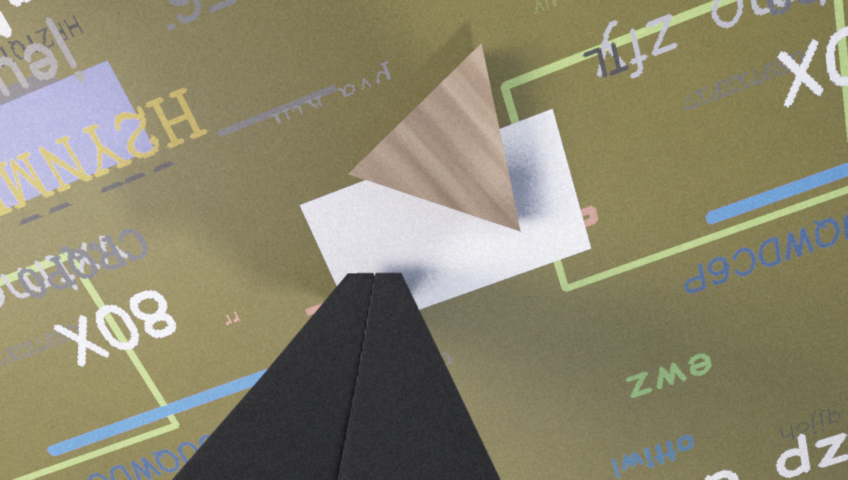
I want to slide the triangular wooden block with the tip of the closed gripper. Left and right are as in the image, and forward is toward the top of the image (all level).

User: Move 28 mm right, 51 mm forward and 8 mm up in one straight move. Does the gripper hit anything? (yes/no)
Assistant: yes

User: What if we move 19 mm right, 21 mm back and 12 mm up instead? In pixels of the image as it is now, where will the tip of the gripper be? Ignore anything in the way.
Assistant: [447, 386]

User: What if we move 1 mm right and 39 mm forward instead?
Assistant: [373, 147]

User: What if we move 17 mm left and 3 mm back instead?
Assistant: [314, 306]

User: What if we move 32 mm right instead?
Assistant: [492, 292]

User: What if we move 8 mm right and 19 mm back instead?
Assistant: [404, 354]

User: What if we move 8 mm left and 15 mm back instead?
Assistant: [350, 343]
